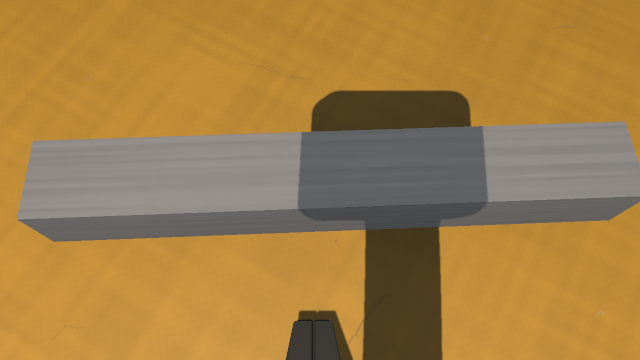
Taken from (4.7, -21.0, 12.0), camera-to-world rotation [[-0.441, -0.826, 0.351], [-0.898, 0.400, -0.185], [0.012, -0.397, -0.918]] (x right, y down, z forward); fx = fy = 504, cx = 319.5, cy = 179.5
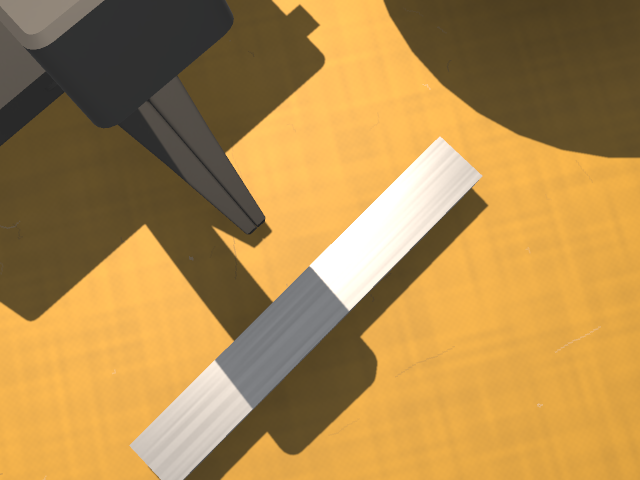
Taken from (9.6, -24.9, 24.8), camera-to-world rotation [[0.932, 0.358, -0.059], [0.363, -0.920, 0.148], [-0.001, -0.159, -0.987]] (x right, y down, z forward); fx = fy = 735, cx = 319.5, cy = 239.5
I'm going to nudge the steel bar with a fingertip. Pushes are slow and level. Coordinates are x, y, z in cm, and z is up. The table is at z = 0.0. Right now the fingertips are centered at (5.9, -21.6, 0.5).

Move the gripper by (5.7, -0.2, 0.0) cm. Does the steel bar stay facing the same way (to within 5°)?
No
